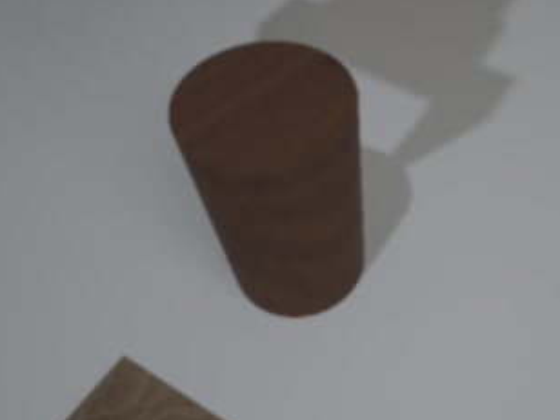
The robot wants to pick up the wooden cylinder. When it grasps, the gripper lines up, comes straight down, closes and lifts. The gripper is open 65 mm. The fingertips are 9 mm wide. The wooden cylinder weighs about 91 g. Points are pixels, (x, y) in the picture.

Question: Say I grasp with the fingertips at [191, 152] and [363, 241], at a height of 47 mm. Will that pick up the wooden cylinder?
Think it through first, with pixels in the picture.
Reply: Way in: clear.
The fingers overlap it by 33 mm from their tips.
Width at the pads: 48 mm
Once gripped, the pads press on it about 5° from head-on.
Weight: about 91 g
Center of mass: [285, 194], 6 mm horizontally from the middle of where it's gripped
The pads can hold that.
Answer: Yes.
